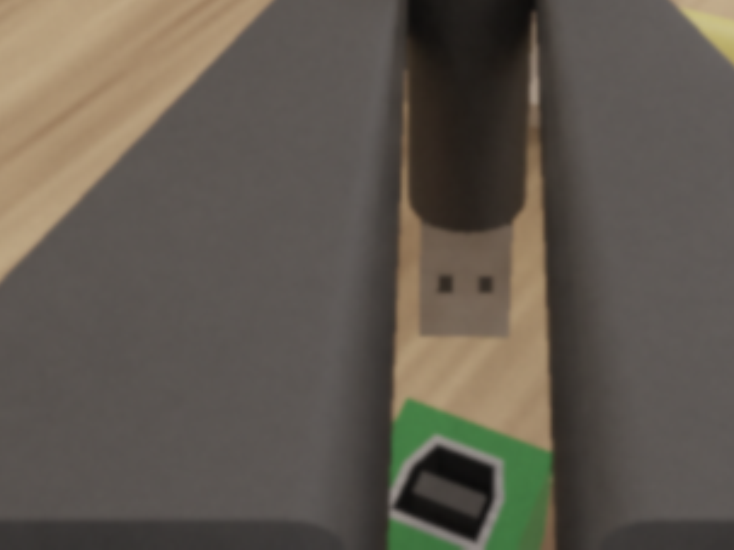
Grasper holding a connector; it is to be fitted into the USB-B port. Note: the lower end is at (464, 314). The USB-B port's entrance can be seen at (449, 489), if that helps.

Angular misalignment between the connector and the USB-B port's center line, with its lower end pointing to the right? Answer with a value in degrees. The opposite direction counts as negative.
1

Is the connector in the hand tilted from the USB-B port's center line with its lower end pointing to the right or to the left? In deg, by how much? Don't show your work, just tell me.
1° right

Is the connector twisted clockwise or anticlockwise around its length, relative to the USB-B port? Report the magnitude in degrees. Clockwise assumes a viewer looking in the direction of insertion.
22° anticlockwise

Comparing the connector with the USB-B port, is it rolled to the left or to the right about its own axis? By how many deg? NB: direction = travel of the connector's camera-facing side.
22° right

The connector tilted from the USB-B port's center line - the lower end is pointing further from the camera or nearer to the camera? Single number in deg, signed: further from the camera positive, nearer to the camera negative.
-19

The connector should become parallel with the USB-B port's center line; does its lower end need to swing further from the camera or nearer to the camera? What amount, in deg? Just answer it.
19° further

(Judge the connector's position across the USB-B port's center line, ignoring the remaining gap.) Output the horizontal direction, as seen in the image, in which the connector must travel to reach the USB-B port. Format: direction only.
left

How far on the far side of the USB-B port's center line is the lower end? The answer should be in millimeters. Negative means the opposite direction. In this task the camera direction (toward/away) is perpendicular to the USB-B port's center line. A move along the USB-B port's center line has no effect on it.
9.8

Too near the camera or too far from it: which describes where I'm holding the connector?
Too far from it.

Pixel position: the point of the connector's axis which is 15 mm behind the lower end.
(467, 169)

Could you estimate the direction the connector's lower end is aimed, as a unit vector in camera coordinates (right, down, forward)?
[-0.02, 0.93, 0.36]

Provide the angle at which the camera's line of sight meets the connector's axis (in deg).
54

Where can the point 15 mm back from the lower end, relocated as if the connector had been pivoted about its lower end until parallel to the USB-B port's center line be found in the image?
(468, 206)

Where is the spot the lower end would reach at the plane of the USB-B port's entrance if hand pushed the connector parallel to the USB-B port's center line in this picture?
(461, 395)

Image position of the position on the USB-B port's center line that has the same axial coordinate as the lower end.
(452, 409)
